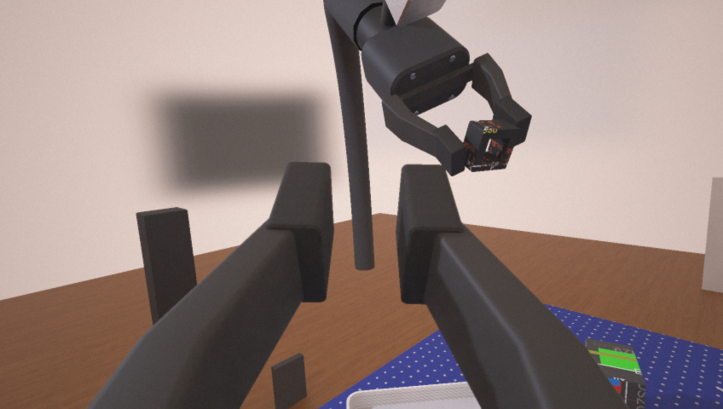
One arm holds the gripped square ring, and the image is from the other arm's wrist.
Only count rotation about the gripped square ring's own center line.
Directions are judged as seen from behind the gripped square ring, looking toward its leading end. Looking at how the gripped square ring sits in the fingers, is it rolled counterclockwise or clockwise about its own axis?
Counterclockwise
